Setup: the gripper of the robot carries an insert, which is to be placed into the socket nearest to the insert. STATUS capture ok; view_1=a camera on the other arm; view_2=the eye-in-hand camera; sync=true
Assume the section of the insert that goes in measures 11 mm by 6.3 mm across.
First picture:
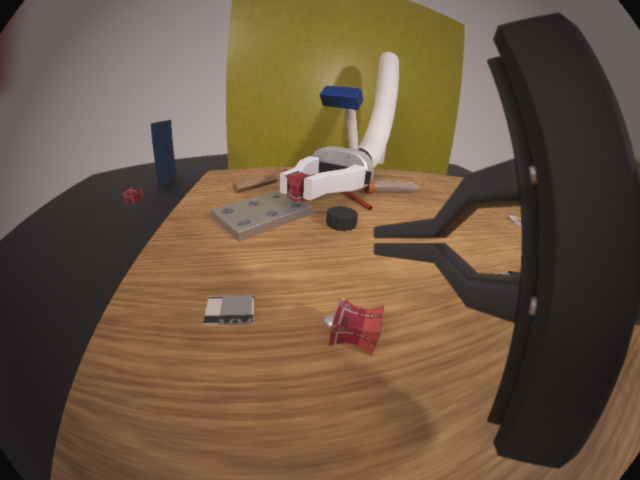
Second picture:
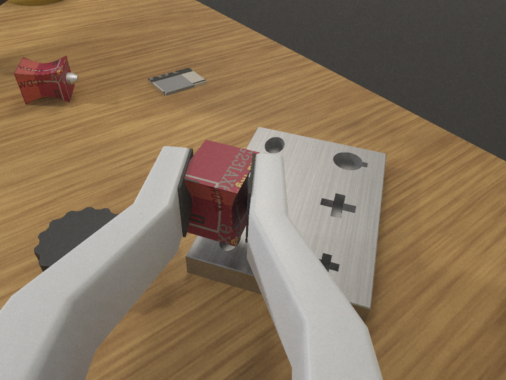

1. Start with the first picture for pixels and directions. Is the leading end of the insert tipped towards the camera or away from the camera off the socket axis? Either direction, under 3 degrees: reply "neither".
neither
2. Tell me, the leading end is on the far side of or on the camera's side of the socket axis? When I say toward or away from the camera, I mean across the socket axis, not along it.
camera's side
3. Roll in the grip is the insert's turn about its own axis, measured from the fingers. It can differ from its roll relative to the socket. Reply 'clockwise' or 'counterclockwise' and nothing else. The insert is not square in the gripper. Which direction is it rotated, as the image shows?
clockwise
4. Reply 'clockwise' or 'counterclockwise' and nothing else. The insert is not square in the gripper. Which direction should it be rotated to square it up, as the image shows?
counterclockwise
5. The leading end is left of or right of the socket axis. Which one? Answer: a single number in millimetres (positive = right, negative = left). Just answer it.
2.8
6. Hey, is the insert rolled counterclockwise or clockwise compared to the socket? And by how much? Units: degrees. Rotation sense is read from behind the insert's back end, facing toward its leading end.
clockwise, 1 degree
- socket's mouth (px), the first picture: (296, 205)
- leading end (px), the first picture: (298, 202)
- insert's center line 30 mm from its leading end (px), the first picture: (299, 176)
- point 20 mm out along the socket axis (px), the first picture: (296, 188)
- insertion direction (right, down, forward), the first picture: [-0.06, 0.85, 0.52]
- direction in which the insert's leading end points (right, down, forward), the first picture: [-0.06, 0.85, 0.52]
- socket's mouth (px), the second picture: (230, 238)
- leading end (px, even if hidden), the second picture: (221, 227)
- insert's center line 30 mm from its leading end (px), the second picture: (220, 166)
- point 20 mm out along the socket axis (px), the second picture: (230, 201)
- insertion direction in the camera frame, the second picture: [-0.05, 0.74, 0.67]
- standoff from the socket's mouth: 5.4 mm
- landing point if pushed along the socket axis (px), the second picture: (221, 237)
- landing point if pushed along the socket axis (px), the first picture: (298, 206)
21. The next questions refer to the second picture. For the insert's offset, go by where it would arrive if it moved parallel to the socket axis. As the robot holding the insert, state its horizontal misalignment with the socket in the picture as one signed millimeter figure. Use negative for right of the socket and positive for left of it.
+3.5 mm
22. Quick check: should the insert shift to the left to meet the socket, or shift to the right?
It should shift to the right.
